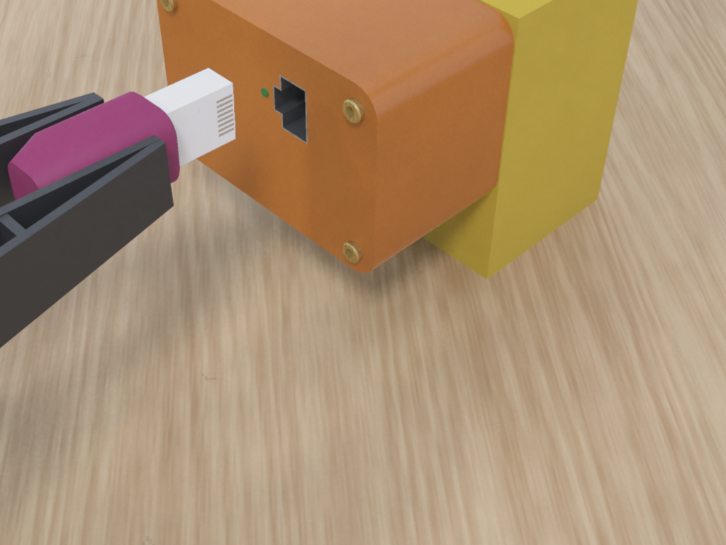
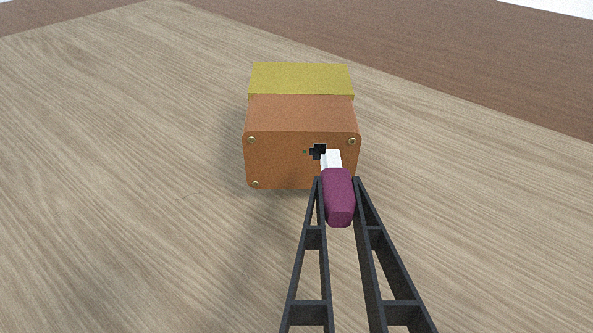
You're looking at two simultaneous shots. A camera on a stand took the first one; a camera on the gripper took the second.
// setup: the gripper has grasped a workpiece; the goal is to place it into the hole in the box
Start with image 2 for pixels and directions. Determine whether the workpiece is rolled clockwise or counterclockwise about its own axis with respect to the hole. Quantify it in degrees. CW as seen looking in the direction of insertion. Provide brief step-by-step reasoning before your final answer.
Across its tip, its midline runs from (322, 157) to (340, 158)
Matched to the hole, that would run from (322, 157) to (340, 158)
So it's rolled about 0°
Final answer: 0°
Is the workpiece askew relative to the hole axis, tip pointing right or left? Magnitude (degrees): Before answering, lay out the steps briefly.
Tip at (331, 158)
30 mm back along its center line: (337, 202)
If it were straight, that would be at (337, 203)
The difference has a component of 0.6 px right
At about 2.31 px/mm, that's 0.6 / 2.31 = 0.3 mm
Its back end leans asin(0.3 / 30) = 1° that way, so its tip points left
Final answer: 1° left
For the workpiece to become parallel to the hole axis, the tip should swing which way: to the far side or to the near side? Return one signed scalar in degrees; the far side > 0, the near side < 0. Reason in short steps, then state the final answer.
Tip at (331, 158)
30 mm back along its center line: (337, 202)
If it were straight, that would be at (337, 203)
The difference has a component of 1.2 px to the near side
At about 1.5 px/mm, that's 1.2 / 1.5 = 0.8 mm
Its back end leans asin(0.8 / 30) = 2° that way, so its tip points to the far side
Final answer: -2
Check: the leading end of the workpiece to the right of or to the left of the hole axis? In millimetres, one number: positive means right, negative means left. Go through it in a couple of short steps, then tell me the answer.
Tip at (331, 158), hole at (319, 151)
Gap along the axis ≈ 20.0 mm
Pushed straight in, it lands at (328, 133)
Its miss has a component of 10.8 px right
Scale that way ≈ 1.79 px/mm
Offset = 10.8 / 1.79 = 6.0 mm
Final answer: 6.0
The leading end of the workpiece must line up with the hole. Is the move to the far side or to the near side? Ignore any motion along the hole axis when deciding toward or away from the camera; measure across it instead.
Far side
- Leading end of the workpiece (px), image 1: (223, 103)
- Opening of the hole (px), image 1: (293, 109)
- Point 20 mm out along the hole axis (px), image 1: (214, 151)
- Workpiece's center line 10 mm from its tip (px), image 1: (178, 124)
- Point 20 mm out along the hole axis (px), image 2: (321, 176)
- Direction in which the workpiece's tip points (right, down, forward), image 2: [-0.01, -0.66, 0.75]
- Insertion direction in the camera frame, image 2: [-0.01, -0.68, 0.73]
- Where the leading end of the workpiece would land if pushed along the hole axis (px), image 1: (306, 61)
